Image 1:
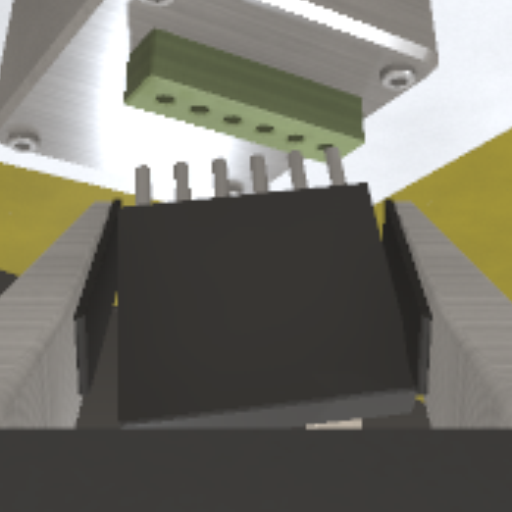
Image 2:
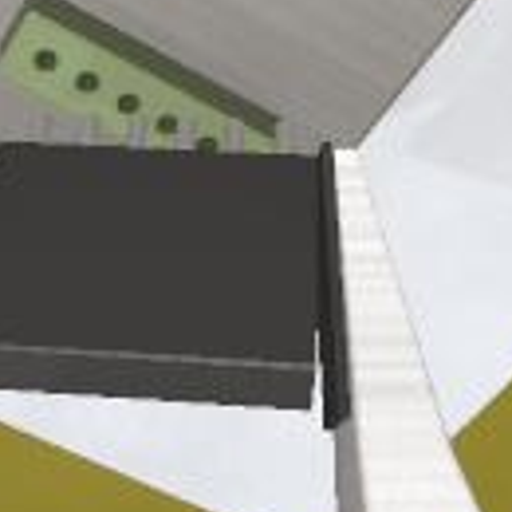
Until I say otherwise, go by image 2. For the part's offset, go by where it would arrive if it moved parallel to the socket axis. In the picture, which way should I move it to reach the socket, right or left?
left

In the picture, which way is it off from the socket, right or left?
right

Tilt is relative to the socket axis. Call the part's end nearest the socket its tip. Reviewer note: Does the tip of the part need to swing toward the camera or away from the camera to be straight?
The tip needs to swing 11° away from the camera.

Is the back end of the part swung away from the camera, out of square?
Yes

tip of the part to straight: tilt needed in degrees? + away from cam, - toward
+11°

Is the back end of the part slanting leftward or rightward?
It slants leftward.

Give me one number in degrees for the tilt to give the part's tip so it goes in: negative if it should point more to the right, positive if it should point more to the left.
+7°

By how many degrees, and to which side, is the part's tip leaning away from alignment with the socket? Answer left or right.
7 degrees, right

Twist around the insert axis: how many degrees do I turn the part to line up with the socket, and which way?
32°, clockwise

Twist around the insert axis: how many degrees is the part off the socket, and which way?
32°, counterclockwise

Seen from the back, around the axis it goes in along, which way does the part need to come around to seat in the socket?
Clockwise

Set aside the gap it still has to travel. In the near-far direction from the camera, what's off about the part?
It's too near the camera.
